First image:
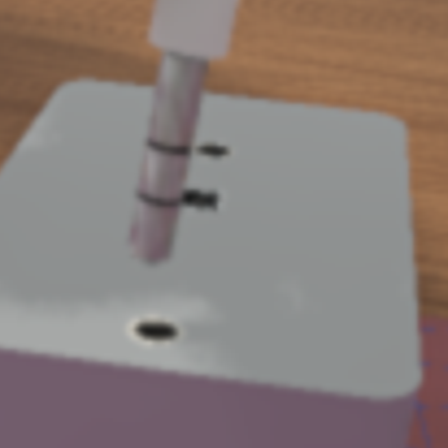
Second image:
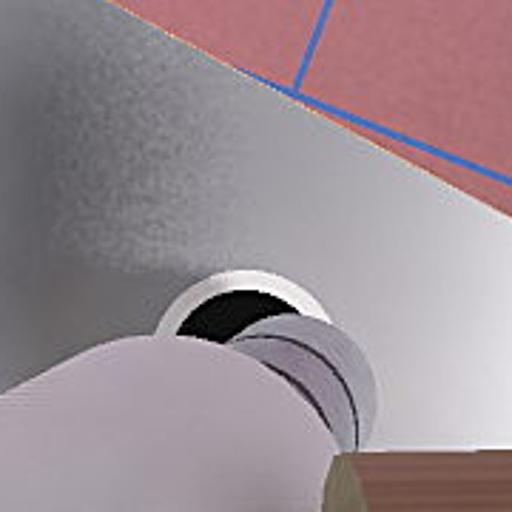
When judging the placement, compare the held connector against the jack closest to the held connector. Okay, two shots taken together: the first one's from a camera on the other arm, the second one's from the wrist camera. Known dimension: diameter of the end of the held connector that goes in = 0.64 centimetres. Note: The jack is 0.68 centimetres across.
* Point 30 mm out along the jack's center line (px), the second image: (236, 443)
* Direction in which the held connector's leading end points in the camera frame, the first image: [-0.17, 0.86, 0.48]
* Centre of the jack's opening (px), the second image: (246, 370)
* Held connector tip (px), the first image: (148, 258)
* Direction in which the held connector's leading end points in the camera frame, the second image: [0.18, 0.14, 0.97]
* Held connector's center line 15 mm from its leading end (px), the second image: (243, 453)
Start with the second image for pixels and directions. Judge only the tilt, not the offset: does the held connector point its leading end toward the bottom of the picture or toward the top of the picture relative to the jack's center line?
Up
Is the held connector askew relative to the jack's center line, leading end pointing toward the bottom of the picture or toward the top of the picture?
Up
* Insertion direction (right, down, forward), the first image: [-0.07, 0.83, 0.56]
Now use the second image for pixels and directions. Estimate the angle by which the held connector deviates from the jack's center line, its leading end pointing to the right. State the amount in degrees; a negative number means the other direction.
7
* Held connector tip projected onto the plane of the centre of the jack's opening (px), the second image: (293, 372)
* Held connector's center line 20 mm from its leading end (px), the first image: (173, 122)
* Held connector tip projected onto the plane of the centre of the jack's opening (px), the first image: (142, 332)
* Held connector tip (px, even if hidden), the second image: (296, 396)
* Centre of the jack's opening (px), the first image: (155, 330)
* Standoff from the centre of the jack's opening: 12.0 mm
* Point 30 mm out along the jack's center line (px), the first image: (171, 137)
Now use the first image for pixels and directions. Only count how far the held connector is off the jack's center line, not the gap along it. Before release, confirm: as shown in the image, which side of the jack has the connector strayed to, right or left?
Left
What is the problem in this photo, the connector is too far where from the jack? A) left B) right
A
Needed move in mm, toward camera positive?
-0.7 mm
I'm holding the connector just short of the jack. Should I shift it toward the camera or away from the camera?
I should shift it away from the camera.
